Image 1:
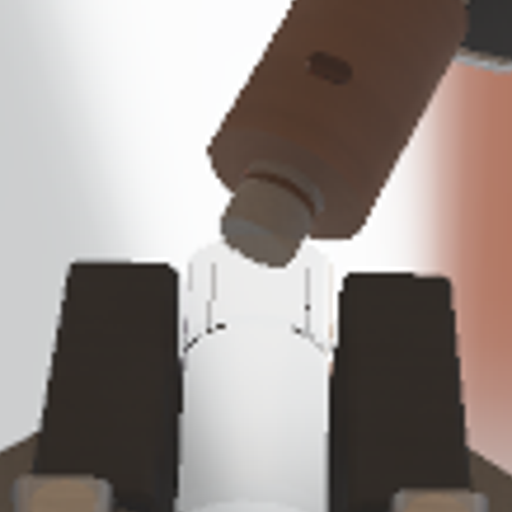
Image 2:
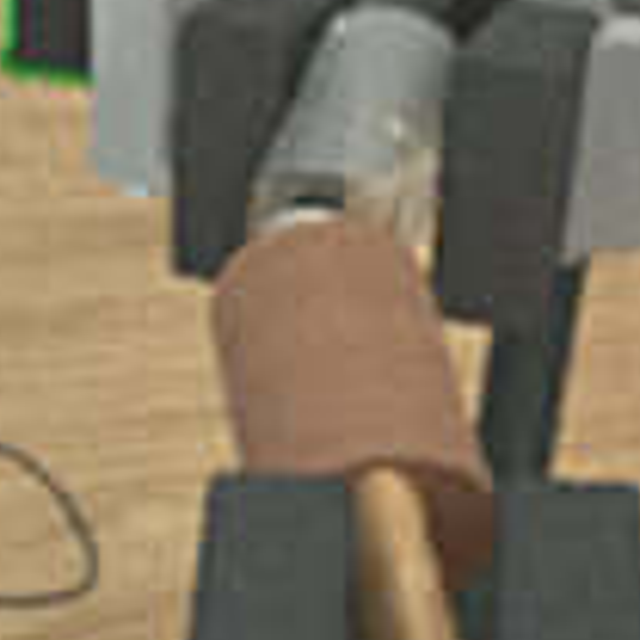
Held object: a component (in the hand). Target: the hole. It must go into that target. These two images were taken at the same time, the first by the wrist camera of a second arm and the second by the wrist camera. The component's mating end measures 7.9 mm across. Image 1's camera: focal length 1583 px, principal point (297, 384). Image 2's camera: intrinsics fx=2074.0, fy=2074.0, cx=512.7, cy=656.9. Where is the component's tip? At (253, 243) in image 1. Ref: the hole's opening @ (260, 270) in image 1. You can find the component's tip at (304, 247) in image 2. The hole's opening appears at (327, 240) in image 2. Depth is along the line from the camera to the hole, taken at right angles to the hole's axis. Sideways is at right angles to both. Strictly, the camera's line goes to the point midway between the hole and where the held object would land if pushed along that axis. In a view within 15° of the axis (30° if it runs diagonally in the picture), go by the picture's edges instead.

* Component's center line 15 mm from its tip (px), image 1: (323, 120)
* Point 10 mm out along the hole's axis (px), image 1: (264, 175)
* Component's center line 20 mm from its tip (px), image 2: (351, 430)
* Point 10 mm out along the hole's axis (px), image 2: (295, 323)
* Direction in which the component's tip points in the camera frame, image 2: [-0.23, -0.76, 0.60]
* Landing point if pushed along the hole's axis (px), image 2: (317, 213)
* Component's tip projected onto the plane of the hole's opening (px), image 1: (252, 283)

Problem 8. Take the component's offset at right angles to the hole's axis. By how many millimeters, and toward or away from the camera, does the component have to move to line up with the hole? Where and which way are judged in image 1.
2.5 mm toward the camera.

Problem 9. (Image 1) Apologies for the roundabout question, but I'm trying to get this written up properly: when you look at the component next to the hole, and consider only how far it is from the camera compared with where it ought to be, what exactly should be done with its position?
Move it closer to the camera

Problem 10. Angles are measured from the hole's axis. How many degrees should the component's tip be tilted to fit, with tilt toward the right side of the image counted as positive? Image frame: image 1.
24°

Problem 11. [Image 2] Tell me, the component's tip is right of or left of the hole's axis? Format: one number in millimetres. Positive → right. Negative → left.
-1.5
